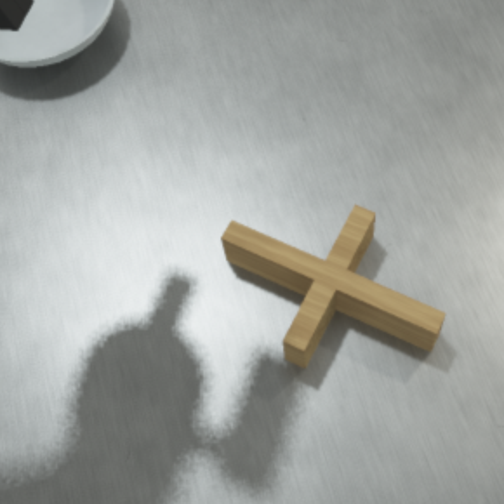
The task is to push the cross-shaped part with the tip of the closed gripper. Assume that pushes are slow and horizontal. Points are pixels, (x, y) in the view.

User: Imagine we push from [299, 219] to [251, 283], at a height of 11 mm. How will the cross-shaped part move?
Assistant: It slides, and turns counterclockwise by about 30° (seen from above).
